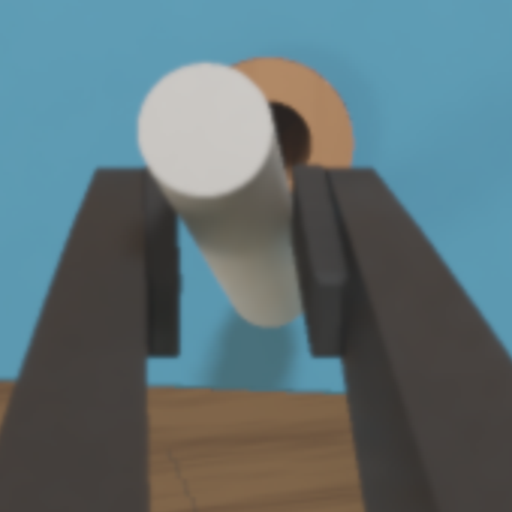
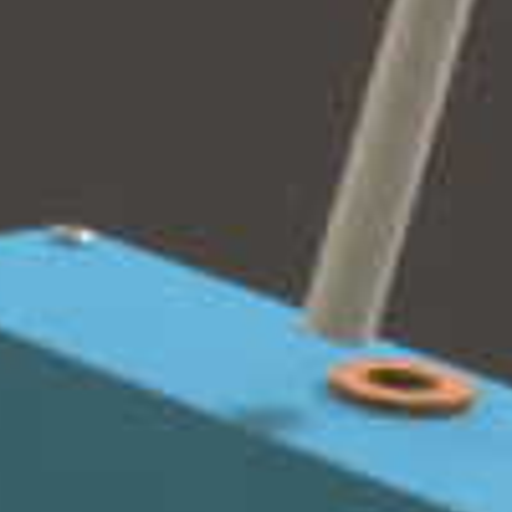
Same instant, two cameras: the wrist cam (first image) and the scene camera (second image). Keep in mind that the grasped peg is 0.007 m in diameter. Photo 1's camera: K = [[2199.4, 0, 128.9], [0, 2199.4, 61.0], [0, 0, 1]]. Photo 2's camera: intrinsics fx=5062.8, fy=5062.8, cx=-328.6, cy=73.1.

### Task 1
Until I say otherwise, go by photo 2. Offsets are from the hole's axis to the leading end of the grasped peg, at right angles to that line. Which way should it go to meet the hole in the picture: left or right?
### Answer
Right
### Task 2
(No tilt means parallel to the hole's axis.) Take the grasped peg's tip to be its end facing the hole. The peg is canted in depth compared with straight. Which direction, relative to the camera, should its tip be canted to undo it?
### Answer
Away from the camera
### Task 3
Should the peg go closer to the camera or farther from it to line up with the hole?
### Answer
Farther
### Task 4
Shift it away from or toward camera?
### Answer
Away
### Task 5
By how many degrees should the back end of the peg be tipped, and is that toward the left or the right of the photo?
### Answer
9°, toward the left.
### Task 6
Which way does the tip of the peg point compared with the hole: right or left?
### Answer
Left
